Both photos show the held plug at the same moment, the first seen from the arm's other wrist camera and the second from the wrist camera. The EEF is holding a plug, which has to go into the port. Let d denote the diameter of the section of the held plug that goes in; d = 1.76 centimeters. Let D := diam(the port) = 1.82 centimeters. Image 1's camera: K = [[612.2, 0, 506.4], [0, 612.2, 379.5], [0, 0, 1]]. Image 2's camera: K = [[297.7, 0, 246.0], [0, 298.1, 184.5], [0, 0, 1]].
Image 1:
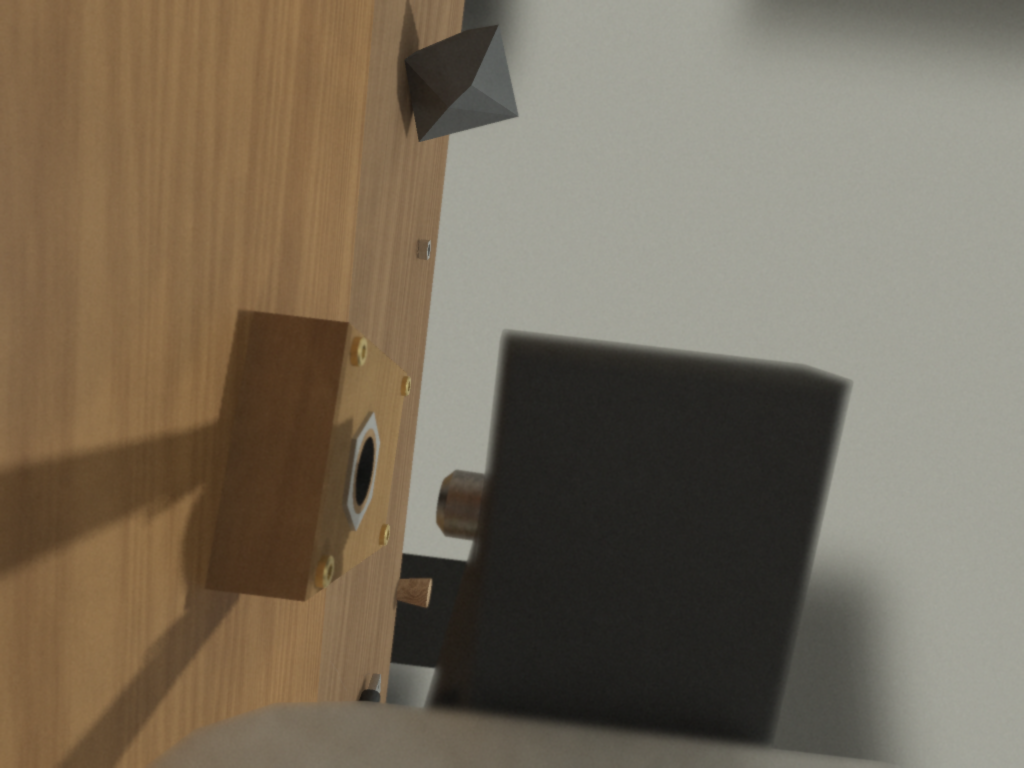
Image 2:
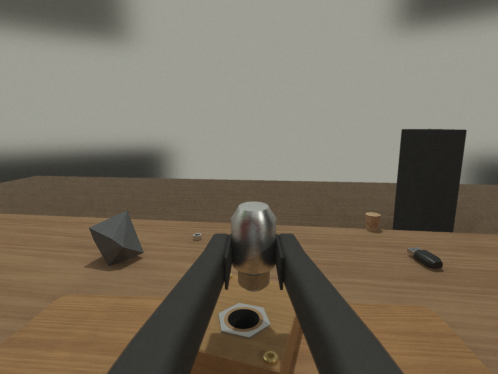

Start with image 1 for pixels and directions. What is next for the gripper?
Tilt the plug's back end 4 deg further from the camera, pivoting on its tip. Move the plug 5.4 mm toward the top of the picture and 2.3 mm nearer to the camera. Then slide it straight in.
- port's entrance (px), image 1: (365, 470)
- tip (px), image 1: (441, 501)
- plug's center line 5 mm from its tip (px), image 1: (459, 504)
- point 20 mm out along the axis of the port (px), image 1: (440, 480)
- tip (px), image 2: (253, 284)
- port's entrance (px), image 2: (243, 318)
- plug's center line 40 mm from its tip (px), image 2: (253, 217)
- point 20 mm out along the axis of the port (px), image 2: (243, 286)
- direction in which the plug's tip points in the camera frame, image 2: [0.01, 0.97, 0.26]
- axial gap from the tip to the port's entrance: 20.8 mm
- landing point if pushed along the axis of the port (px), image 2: (253, 318)
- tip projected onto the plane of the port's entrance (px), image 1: (363, 491)
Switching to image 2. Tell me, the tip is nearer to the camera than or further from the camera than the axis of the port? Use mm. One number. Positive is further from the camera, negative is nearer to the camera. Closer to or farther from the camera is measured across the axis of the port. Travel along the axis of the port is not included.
0.1
